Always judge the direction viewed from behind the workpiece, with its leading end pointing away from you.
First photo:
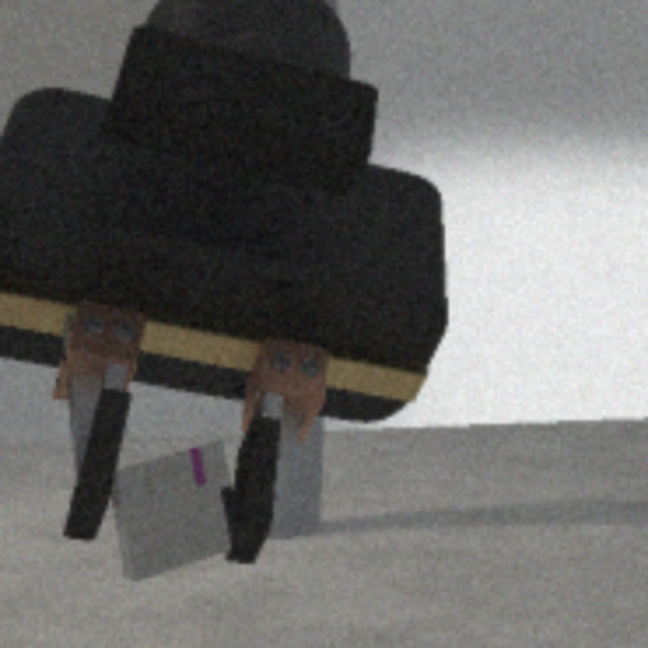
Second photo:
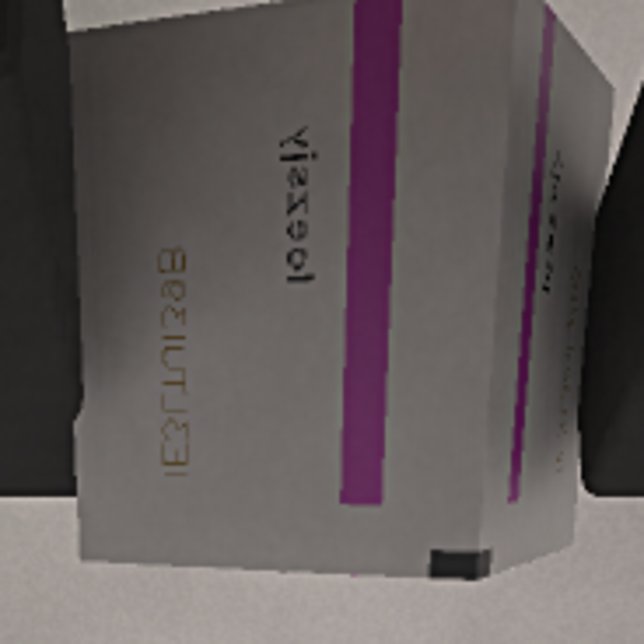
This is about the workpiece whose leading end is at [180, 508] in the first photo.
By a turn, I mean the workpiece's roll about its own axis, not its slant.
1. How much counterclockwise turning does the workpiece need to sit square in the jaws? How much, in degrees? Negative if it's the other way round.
+25
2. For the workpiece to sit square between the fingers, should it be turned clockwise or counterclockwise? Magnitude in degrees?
counterclockwise, 25°
